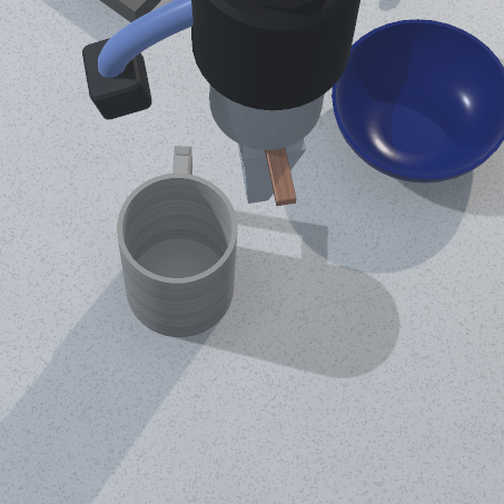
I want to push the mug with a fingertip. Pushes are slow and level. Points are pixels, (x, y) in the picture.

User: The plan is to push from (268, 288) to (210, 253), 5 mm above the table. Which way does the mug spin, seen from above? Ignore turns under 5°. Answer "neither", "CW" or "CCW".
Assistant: CCW
